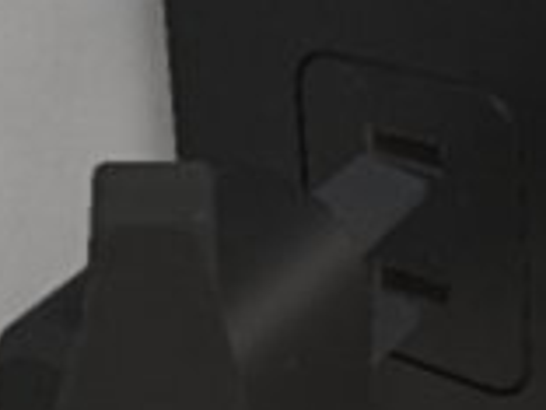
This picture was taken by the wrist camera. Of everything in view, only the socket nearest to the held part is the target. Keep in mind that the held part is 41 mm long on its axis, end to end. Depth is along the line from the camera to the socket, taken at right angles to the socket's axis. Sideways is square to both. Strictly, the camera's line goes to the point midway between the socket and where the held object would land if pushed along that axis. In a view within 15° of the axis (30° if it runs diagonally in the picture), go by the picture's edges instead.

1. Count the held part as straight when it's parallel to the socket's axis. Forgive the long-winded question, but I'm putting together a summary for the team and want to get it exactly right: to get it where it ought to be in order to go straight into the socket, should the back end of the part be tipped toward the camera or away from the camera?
Toward
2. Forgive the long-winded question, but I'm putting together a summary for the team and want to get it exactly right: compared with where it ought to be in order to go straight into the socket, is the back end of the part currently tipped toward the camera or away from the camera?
Away
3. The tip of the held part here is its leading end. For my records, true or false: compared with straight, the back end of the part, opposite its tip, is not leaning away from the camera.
False
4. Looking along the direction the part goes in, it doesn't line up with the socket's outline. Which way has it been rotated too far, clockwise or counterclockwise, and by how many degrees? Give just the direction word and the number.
clockwise 9
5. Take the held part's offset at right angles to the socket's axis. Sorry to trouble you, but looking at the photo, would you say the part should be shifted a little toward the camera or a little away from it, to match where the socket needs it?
toward
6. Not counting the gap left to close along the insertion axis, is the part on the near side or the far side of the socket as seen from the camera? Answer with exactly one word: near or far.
far
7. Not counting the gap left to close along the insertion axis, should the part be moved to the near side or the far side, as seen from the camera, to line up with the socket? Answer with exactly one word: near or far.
near
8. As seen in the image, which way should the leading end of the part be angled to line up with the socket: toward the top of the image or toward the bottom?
bottom
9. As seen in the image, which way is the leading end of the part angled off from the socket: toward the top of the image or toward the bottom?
top
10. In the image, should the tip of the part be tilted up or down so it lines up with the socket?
down
